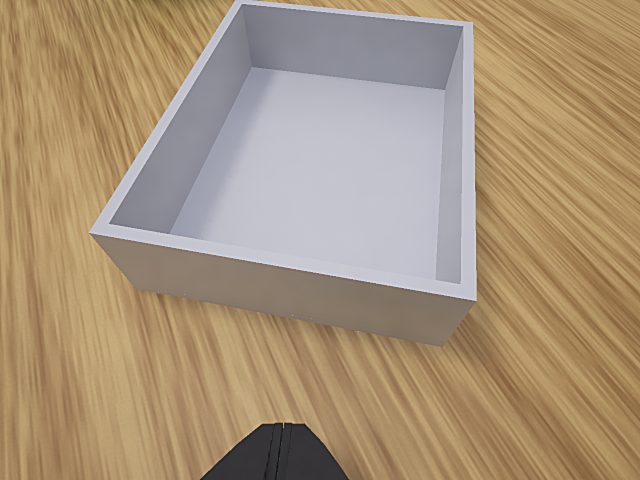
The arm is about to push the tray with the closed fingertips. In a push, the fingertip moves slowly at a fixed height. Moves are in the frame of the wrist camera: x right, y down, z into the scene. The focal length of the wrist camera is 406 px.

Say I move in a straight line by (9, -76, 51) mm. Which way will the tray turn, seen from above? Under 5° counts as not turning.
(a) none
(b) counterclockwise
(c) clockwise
a

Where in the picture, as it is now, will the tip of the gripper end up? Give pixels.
(317, 189)

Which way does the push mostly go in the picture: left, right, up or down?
up

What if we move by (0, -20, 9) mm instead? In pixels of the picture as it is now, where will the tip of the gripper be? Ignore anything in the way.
(287, 362)
